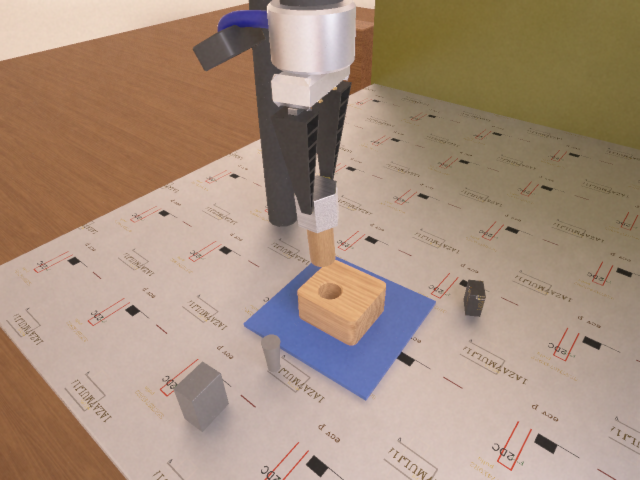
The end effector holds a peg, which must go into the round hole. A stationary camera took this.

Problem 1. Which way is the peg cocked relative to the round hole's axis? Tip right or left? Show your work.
Tip at [322, 258]
50 mm back along its center line: [319, 226]
If it were straight, that would be at [322, 225]
The difference has a component of 2.5 px left
At about 0.87 px/mm, that's 2.5 / 0.87 = 2.9 mm
Its top leans asin(2.9 / 50) = 3° that way, so its tip points right
Answer: right

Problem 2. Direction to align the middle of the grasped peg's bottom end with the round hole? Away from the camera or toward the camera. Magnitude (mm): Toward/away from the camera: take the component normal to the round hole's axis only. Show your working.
Tip at [322, 258], round hole at [329, 289]
Gap along the axis ≈ 72.2 mm
Pushed straight in, it lands at [323, 299]
Its miss has a component of 9.5 px toward the camera
Scale that way ≈ 0.53 px/mm
Offset = 9.5 / 0.53 = 17.9 mm
Answer: away, 17.9 mm

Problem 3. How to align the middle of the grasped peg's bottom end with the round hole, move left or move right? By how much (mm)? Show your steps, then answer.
Tip at [322, 258], round hole at [329, 289]
Gap along the axis ≈ 72.2 mm
Pushed straight in, it lands at [323, 299]
Its miss has a component of 6.2 px left
Scale that way ≈ 0.75 px/mm
Offset = 6.2 / 0.75 = 8.3 mm
Answer: right, 8.3 mm

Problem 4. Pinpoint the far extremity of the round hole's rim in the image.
[329, 281]

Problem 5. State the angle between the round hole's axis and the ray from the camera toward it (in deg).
45°

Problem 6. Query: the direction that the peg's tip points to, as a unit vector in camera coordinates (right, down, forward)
[0.08, 0.75, 0.65]
